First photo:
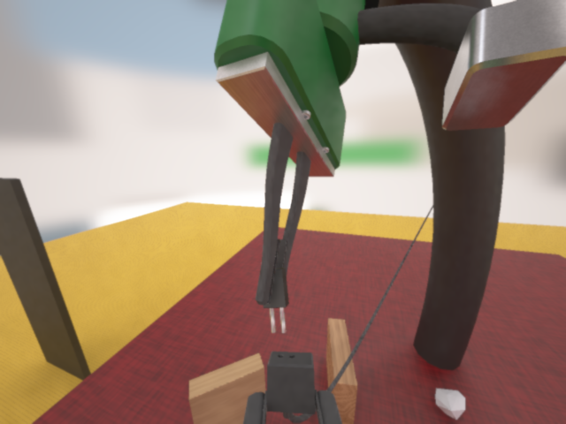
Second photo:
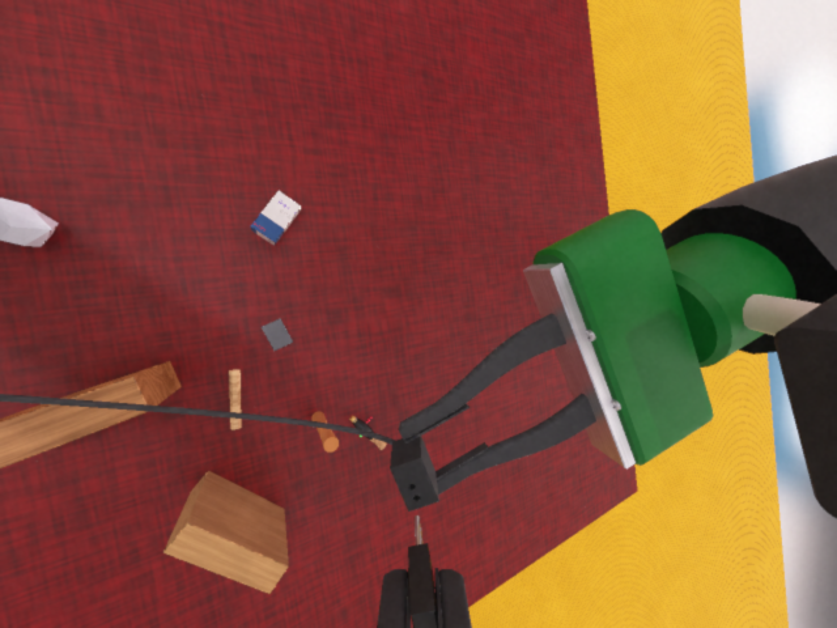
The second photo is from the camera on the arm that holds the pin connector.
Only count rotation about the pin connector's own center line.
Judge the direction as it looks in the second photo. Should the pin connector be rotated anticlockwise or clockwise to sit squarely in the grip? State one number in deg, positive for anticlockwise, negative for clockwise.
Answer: -9
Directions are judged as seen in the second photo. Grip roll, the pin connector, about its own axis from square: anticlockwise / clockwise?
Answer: Anticlockwise
